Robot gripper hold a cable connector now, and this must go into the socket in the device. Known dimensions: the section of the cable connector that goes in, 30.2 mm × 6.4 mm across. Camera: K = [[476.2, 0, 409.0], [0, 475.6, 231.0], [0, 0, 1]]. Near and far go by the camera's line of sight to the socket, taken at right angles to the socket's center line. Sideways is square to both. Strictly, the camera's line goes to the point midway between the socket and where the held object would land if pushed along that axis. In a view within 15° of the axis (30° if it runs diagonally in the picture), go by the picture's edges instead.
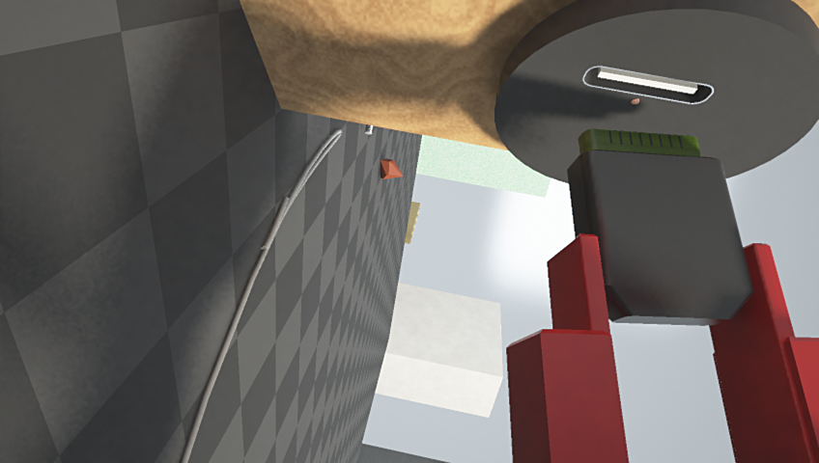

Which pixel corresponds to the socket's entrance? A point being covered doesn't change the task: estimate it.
(646, 85)

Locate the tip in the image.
(637, 138)

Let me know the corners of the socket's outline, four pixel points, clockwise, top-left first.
(591, 65), (717, 87), (700, 104), (580, 83)

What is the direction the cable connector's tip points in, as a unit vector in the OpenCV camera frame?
[0.01, -0.93, 0.36]

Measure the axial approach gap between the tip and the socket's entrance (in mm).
12 mm

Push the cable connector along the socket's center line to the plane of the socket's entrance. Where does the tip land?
(638, 99)

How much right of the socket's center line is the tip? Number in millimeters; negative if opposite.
-2

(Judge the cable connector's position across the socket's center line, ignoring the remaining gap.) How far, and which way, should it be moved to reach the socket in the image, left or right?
2 mm right

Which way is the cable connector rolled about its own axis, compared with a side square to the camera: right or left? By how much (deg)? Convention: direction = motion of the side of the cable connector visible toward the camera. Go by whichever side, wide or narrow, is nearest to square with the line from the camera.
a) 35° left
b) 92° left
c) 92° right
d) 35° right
d

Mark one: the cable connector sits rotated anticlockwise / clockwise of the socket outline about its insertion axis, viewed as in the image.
clockwise

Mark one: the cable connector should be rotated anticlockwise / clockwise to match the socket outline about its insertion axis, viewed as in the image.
anticlockwise

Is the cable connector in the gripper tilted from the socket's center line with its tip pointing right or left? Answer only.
left

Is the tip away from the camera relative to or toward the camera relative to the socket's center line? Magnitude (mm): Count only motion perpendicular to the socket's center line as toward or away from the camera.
away, 5 mm

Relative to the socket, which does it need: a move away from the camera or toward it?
toward

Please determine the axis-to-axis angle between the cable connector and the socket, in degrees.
11°

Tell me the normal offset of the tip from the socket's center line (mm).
6 mm
